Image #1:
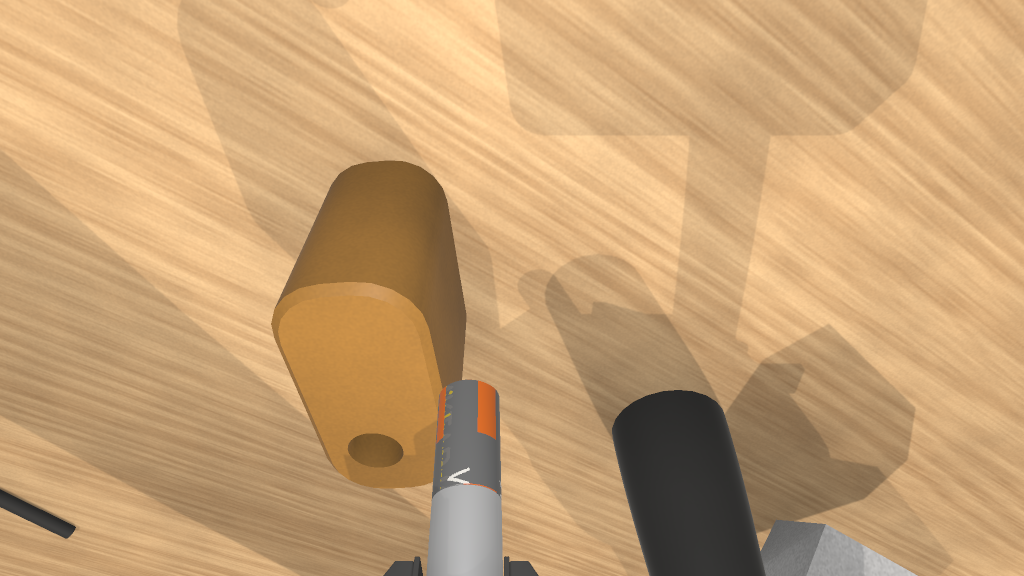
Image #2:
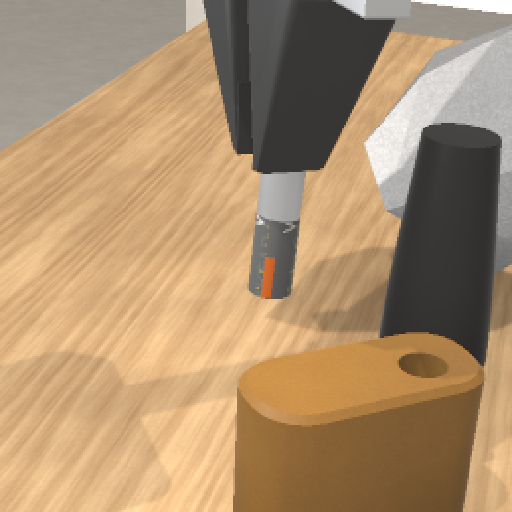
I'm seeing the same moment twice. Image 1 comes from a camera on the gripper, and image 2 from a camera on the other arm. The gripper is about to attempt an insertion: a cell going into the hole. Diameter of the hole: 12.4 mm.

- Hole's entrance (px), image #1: (375, 450)
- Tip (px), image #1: (469, 397)
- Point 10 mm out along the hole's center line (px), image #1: (367, 490)
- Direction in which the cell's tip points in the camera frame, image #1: [-0.02, -0.68, 0.73]
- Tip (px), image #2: (269, 290)
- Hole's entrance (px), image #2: (423, 364)
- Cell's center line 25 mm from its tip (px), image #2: (281, 192)
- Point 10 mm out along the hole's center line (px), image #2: (428, 328)
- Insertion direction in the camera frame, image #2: [-0.10, 0.86, 0.50]
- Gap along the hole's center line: 13.1 mm
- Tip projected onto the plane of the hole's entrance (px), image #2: (266, 338)
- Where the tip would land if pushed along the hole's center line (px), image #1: (472, 345)

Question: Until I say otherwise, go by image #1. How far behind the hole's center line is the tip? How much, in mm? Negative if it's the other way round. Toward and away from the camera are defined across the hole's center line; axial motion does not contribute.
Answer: -36.0

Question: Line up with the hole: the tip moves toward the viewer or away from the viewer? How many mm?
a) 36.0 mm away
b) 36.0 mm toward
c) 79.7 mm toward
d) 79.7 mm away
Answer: a

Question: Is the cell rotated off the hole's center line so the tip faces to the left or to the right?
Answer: Left

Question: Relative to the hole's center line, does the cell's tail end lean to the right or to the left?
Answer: Right

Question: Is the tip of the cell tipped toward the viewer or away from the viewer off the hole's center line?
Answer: Toward

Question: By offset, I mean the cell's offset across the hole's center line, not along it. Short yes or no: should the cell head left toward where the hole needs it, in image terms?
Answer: Yes
